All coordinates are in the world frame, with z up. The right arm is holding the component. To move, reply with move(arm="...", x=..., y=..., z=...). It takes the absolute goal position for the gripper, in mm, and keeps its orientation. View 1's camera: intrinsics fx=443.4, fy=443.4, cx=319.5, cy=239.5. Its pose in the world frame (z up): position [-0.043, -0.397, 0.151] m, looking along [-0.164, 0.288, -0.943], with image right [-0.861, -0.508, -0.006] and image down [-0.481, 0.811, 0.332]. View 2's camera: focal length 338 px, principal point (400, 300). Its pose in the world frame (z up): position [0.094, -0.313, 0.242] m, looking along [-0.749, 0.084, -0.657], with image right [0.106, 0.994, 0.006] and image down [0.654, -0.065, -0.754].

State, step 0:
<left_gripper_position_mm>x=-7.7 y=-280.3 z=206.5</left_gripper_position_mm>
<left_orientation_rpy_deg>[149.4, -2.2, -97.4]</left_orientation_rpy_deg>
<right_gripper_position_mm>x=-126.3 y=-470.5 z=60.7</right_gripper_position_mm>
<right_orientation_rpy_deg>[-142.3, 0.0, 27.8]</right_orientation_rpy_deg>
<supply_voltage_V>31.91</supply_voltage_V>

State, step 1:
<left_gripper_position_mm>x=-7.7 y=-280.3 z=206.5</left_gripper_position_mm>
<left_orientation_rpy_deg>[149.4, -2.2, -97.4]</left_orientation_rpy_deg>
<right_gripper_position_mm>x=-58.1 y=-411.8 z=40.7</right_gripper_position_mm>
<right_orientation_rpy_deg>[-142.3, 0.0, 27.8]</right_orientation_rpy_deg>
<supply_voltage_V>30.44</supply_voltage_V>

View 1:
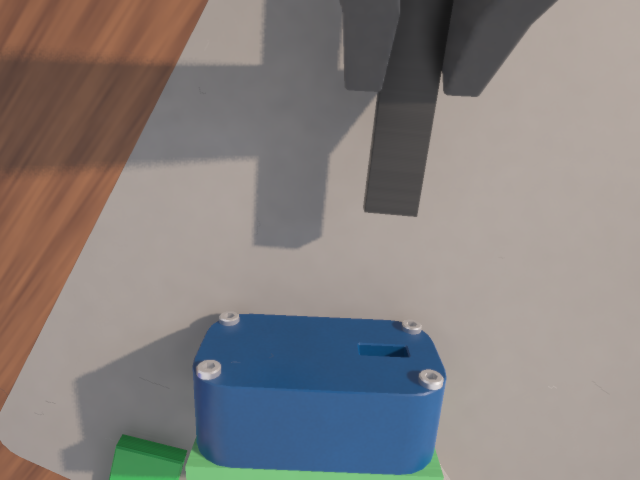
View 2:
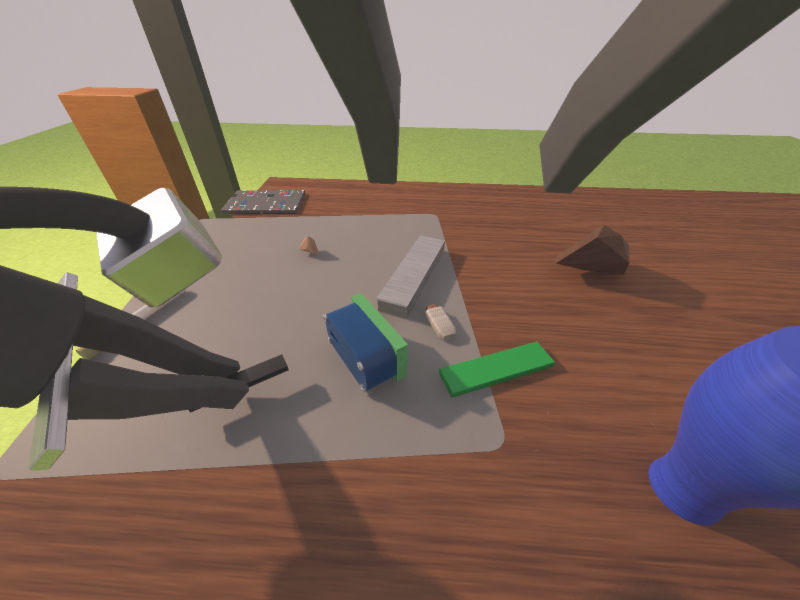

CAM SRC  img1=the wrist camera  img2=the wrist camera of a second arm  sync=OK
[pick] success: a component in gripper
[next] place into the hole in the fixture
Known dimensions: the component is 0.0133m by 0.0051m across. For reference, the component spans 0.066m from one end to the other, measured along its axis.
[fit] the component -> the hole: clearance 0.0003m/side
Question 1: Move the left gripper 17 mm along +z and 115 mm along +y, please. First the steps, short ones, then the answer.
Now at x=-7.7 y=-280.3 z=206.5
Move by x=0.0 y=115.0 z=17.0
x: -7.7 + 0.0 = -7.7
y: -280.3 + 115.0 = -165.3
z: 206.5 + 17.0 = 223.5
Answer: move(arm="left", x=-7.7, y=-165.3, z=223.5)
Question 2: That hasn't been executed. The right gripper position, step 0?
x=-126.3 y=-470.5 z=60.7
